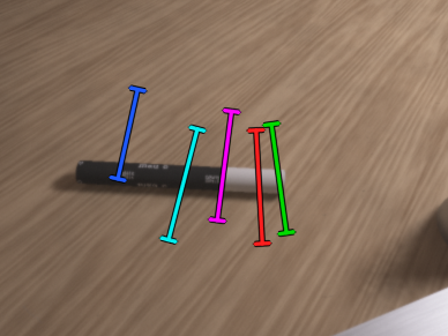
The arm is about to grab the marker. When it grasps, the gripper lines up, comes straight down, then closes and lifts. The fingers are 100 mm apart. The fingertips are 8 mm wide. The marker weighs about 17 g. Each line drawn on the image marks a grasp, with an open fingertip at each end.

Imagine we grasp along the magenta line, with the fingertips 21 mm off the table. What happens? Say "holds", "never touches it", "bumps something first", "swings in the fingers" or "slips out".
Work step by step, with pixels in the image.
Open fingertips: (217, 220) and (231, 111)
Way in: clear.
Between the pads: nothing. They close 5 mm short of it.
Answer: never touches it
